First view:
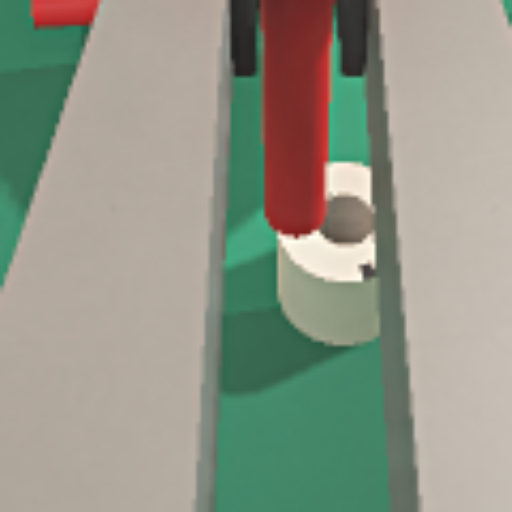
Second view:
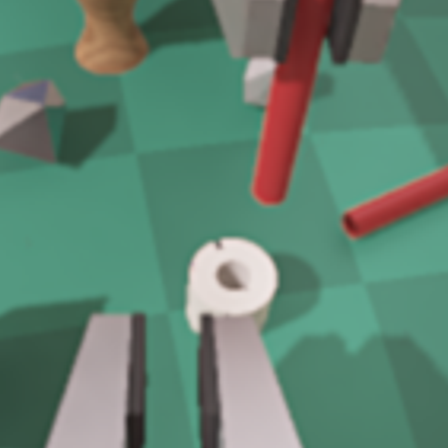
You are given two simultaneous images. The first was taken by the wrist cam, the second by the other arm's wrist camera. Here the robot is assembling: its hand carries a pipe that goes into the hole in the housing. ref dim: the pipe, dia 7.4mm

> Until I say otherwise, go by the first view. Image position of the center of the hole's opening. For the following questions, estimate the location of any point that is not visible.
(345, 219)
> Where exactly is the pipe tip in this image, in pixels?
(295, 211)
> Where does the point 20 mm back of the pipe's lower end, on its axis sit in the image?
(296, 107)
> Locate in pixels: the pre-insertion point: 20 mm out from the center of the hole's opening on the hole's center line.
(350, 129)
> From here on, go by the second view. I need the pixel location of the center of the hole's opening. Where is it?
(233, 275)
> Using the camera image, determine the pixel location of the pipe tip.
(270, 191)
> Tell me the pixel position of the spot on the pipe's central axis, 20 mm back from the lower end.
(283, 127)
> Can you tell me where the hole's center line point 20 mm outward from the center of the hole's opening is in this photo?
(242, 223)
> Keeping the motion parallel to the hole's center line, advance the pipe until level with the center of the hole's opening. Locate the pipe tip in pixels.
(260, 236)
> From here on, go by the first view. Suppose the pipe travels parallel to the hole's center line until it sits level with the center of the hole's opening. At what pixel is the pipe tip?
(294, 287)
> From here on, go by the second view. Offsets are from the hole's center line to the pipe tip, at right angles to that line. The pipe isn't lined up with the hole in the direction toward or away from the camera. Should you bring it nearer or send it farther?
Nearer
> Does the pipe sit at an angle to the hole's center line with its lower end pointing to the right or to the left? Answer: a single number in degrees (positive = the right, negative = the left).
0
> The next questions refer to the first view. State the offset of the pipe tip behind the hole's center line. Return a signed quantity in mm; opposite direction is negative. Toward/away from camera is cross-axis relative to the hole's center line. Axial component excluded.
-10.6
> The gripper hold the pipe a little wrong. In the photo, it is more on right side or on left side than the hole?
Left side
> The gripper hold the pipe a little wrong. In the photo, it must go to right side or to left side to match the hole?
Right side
